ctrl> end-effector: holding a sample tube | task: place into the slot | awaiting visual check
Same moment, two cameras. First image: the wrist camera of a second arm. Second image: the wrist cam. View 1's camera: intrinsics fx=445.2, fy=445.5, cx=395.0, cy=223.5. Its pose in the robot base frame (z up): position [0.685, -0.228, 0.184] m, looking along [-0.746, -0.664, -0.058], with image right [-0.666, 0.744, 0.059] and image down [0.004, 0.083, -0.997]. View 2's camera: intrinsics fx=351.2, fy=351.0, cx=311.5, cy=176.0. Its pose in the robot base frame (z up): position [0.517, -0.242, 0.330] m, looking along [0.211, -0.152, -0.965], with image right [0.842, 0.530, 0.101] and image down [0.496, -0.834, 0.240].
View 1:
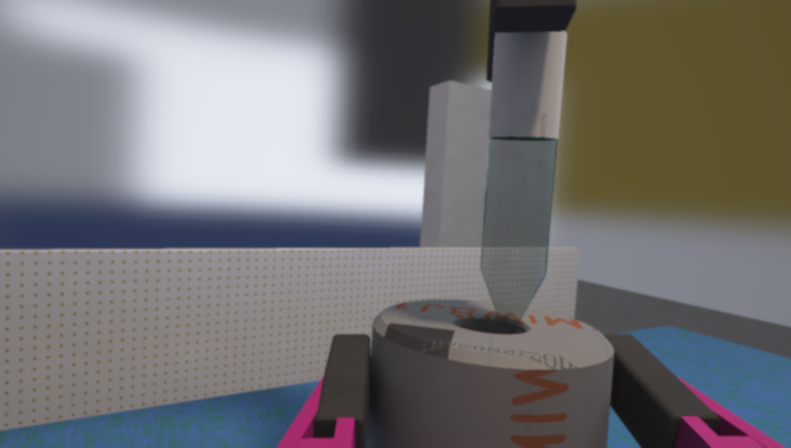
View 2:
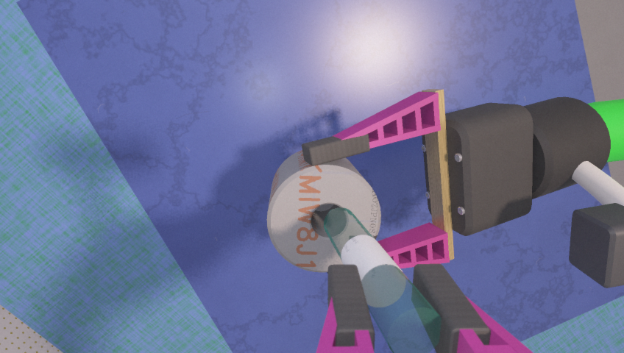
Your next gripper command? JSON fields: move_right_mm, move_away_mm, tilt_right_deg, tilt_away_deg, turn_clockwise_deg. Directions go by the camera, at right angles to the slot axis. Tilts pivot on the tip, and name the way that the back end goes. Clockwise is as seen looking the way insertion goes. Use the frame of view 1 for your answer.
{"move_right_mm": -5.2, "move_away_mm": 1.5, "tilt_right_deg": 0, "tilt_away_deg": 7, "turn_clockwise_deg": 0}
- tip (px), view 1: [508, 325]
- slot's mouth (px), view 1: [489, 323]
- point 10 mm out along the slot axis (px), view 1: [491, 286]
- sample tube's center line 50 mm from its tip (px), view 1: [522, 134]
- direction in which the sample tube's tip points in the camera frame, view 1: [-0.04, 0.99, 0.14]
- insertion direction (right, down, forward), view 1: [-0.06, 1.00, 0.03]
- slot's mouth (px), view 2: [329, 221]
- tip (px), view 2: [332, 212]
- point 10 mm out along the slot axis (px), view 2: [331, 228]
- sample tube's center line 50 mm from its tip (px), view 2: [361, 255]
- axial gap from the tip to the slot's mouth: 0.3 mm
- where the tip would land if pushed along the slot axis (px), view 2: [332, 212]
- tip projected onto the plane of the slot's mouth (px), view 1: [508, 326]

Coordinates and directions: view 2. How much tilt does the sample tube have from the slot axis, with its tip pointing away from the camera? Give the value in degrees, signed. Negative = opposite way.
-2
